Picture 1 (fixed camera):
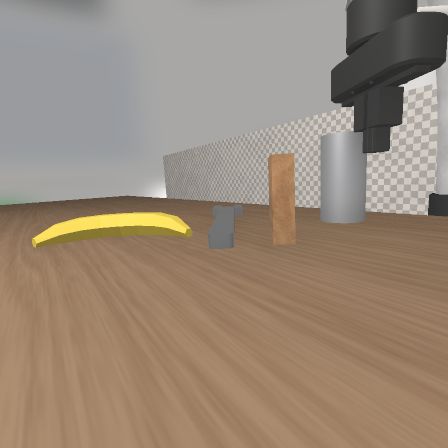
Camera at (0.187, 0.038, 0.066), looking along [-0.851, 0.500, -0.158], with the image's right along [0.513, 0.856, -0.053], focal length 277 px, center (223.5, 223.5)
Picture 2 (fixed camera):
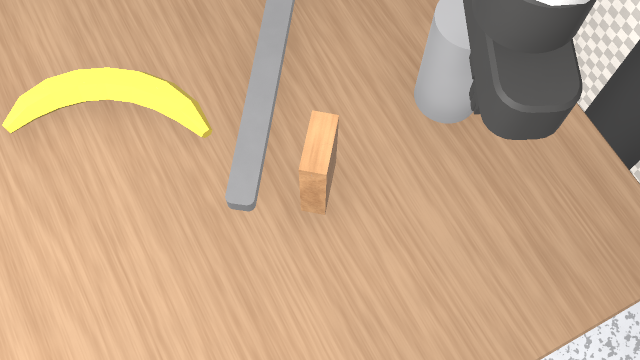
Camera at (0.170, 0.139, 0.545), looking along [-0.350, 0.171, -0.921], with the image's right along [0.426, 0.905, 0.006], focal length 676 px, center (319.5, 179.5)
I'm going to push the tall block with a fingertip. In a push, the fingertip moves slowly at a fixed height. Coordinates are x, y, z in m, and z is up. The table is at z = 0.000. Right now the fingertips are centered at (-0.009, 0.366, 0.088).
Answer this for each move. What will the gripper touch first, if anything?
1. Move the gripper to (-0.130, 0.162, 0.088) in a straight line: Nothing
